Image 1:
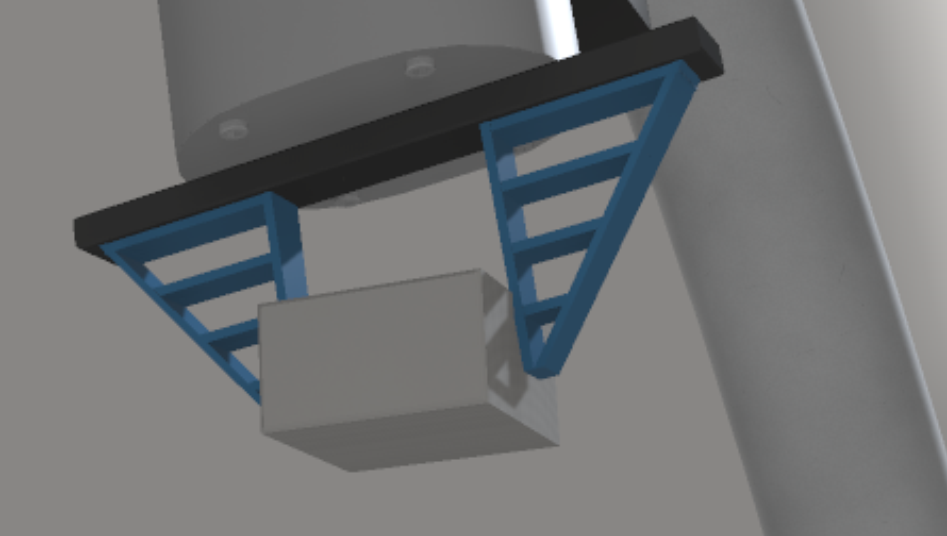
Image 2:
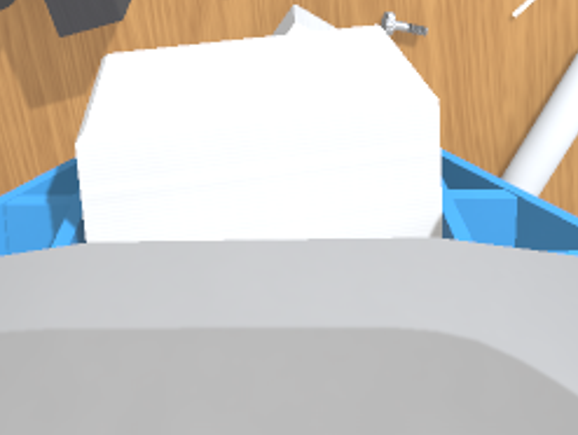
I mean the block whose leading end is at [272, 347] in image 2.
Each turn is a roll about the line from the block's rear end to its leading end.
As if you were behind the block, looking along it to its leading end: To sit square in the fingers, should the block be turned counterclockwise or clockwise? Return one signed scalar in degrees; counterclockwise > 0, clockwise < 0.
-5.9
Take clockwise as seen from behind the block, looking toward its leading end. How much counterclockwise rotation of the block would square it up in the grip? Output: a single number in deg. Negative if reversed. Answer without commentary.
-5.9
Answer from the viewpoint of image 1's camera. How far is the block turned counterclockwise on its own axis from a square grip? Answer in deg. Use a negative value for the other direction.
-5.9
